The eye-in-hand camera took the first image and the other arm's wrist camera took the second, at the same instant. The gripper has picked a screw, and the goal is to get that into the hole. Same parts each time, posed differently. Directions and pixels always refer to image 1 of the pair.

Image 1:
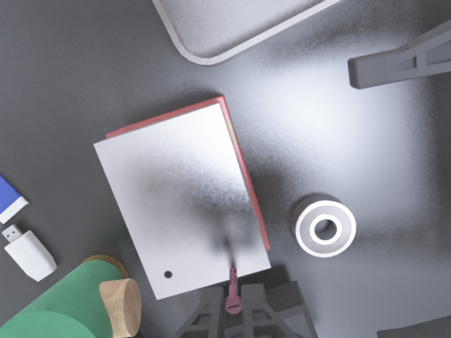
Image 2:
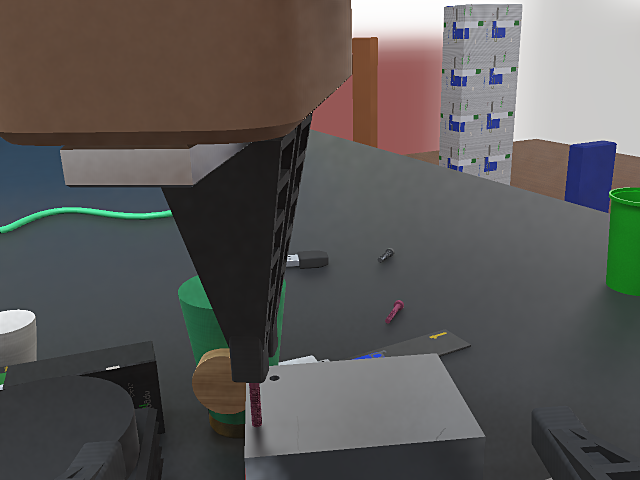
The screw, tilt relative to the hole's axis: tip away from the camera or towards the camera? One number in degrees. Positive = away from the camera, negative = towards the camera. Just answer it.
0

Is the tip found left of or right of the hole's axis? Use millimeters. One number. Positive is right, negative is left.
24.5

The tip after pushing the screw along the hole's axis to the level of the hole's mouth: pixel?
(233, 270)

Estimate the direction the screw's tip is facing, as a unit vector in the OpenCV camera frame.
[0.01, -0.24, 0.97]

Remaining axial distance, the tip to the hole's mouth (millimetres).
0.2 mm

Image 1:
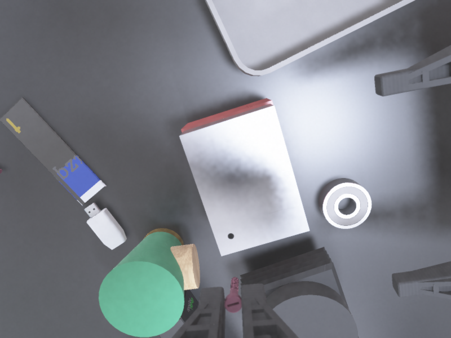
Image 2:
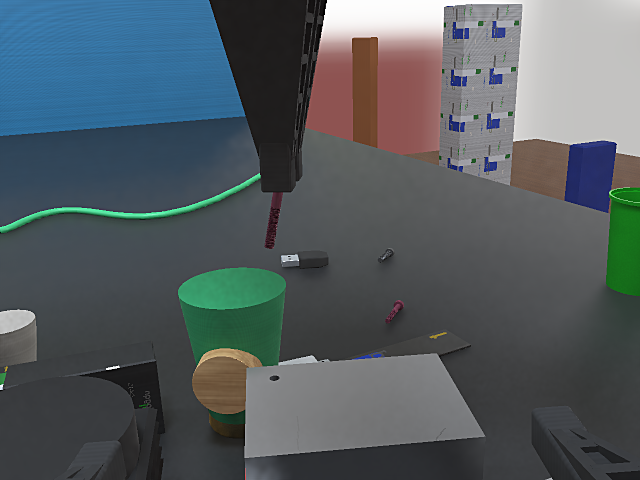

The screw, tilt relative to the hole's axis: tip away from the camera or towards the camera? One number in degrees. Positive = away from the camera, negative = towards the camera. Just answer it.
12

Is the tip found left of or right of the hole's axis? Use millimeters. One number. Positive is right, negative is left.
1.7

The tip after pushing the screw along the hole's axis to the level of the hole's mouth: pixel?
(234, 233)

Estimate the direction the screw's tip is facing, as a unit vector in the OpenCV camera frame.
[0.04, -0.04, 1.00]

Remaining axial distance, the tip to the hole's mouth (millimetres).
45.4 mm

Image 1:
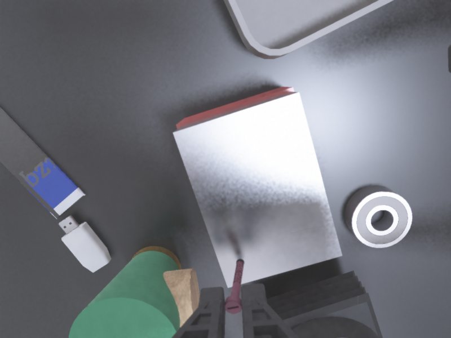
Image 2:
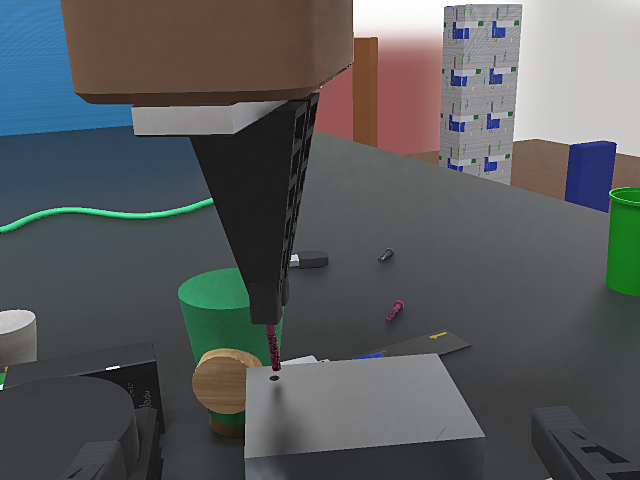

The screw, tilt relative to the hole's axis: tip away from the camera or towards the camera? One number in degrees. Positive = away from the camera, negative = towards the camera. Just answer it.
-7

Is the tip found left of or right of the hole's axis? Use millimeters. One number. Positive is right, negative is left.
-0.1

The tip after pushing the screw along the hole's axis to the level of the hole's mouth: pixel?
(239, 260)

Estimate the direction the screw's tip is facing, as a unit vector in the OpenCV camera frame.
[0.12, -0.36, 0.92]

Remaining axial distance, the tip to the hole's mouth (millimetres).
3.1 mm

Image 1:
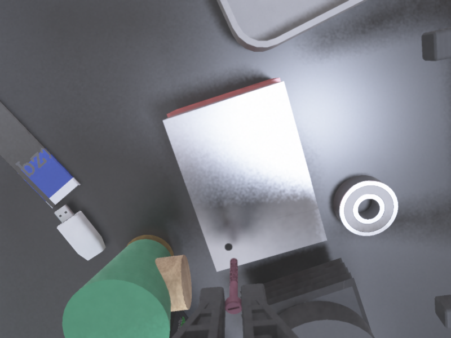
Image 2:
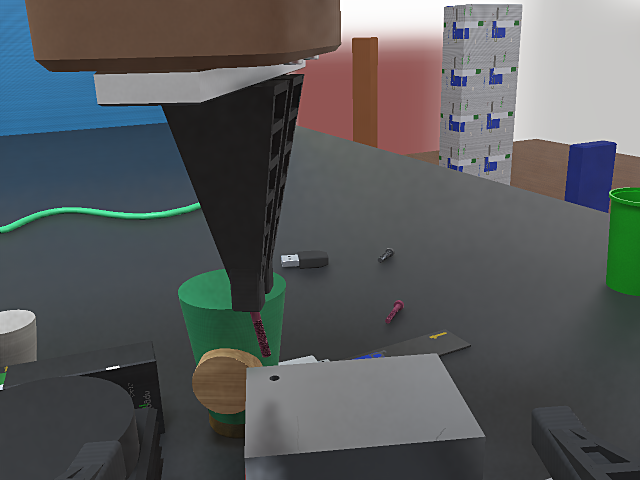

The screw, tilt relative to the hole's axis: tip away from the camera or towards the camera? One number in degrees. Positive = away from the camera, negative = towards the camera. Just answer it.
-12

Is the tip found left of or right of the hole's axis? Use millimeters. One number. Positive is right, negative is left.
2.1

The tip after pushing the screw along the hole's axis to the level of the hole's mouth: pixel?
(233, 250)

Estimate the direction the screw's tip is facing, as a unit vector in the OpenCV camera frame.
[0.01, -0.43, 0.90]

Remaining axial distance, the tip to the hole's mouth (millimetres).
9.2 mm
